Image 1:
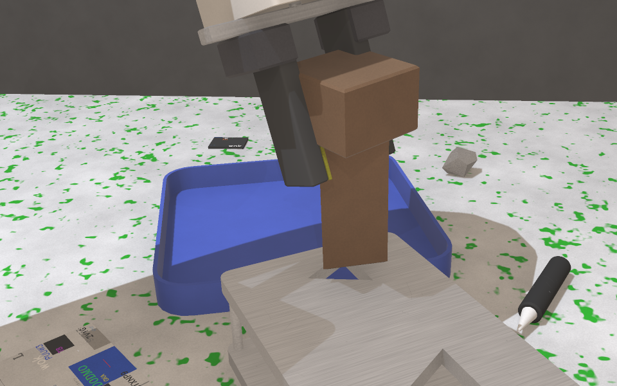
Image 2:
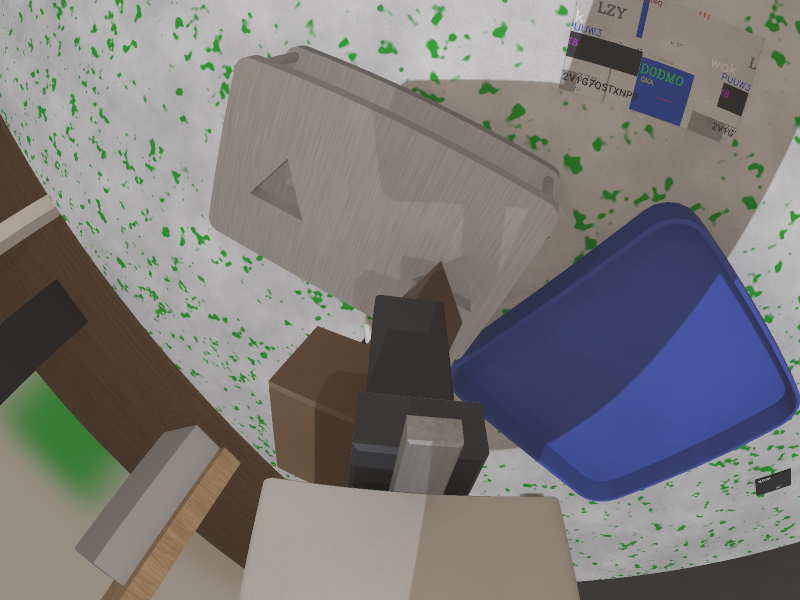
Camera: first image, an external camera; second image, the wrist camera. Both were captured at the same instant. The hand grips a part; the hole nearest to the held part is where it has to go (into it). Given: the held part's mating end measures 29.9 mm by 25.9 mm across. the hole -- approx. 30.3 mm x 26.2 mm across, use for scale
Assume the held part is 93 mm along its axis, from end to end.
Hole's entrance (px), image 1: [341, 269]
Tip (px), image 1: [351, 256]
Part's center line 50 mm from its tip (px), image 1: [350, 160]
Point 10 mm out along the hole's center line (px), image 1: [341, 251]
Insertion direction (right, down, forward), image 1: [0.03, 0.91, 0.42]
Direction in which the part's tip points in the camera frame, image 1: [0.04, 0.88, 0.48]
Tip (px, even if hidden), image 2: [434, 294]
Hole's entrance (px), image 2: [449, 282]
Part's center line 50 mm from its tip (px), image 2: [390, 366]
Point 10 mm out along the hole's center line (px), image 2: [444, 295]
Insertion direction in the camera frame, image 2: [0.32, -0.56, 0.77]
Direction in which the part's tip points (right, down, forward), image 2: [0.36, -0.50, 0.79]
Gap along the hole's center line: 8.1 mm
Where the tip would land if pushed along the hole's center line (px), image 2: [438, 284]
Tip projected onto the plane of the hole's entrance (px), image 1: [351, 271]
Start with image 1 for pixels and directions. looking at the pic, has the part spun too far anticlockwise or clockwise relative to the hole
anticlockwise
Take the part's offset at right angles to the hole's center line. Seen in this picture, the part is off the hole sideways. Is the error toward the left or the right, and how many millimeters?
Toward the right, 4.9 mm
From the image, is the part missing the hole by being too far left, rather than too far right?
No
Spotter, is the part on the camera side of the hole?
Yes
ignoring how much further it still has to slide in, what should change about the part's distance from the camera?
make it farther
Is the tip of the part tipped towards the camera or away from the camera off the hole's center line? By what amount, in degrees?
Away, 4°
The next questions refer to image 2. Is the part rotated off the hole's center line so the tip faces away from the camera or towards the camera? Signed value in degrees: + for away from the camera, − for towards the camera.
2
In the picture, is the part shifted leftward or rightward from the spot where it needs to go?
It's shifted leftward.
